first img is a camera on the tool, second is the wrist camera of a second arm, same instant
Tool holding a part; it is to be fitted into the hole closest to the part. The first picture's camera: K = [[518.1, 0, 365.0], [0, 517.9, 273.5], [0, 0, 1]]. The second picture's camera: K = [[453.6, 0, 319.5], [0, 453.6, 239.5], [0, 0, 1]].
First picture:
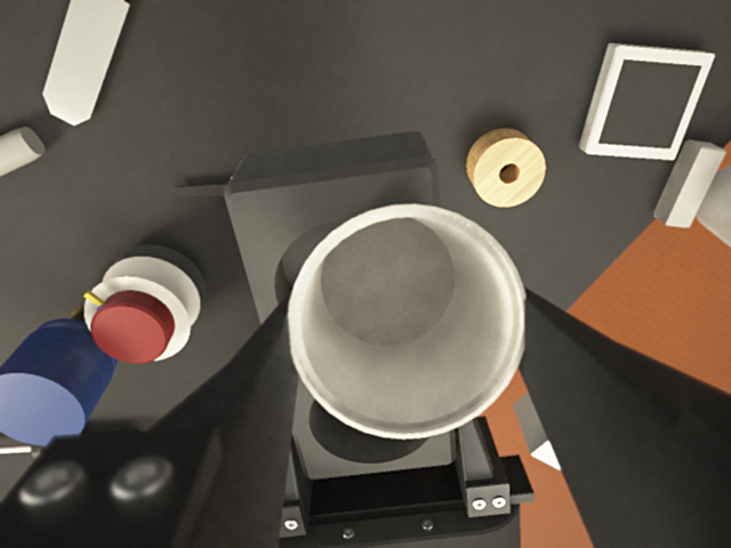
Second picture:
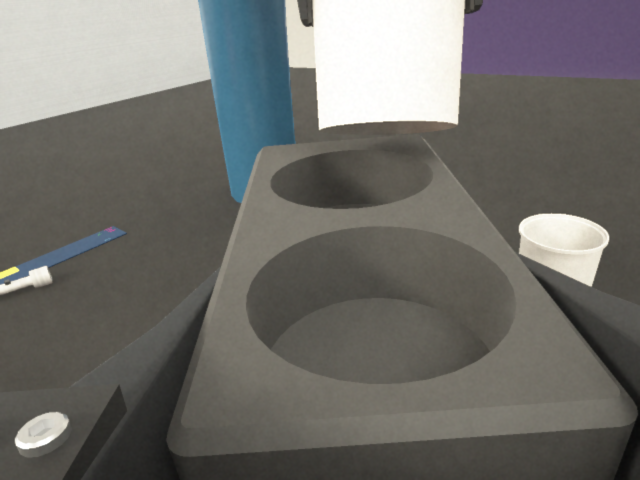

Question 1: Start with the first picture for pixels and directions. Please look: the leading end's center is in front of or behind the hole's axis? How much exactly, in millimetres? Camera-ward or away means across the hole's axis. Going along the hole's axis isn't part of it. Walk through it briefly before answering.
The first picture: leading end at [387, 280], hole at [350, 288]
The second picture: leading end at [387, 128], hole at [350, 174]
Let g be the gap along the axis, d the offset away from the first picture's camera, and s the offset to the right in the first picture
s ≈ 12.1 mm
In the first picture it looks -2.5 mm out along the axis: 0.53 g + 0.85 d - 0.06 s = -2.5
In the second picture it looks 13.7 mm out along the axis: 0.94 g - 0.35 d = 13.7
Solving: g = 11.2 mm, d = -9.1 mm
Answer: in front, 9.1 mm
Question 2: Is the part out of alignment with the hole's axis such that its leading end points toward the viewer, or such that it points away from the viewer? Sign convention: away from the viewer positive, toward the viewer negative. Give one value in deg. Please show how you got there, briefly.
If it were straight, the part would be seen about 31° from end-on
It's seen about 11° from end-on
Its rear end leans 31 - 11 = 20° toward the viewer, so its leading end points away from the viewer
Answer: 20
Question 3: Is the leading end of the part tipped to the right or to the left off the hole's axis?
left
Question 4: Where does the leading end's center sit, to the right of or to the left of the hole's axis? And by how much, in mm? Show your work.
Leading end at [387, 280], hole at [350, 288]
Gap along the axis ≈ 11.3 mm
Pushed straight in, it lands at [385, 262]
Its miss has a component of 36.7 px to the right
Scale that way ≈ 3.04 px/mm
Offset = 36.7 / 3.04 = 12.1 mm
Answer: right, 12.1 mm
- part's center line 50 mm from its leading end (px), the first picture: [407, 322]
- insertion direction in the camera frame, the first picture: [-0.03, -0.50, 0.87]
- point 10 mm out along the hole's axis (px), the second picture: [348, 143]
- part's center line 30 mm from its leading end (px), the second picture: [387, 28]
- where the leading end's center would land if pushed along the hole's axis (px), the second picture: [387, 163]
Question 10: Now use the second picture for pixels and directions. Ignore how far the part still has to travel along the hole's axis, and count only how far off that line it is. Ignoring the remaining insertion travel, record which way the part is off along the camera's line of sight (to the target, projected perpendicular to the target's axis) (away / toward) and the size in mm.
Away, 9.5 mm
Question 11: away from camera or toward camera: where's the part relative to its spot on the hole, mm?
away from camera, 9.5 mm
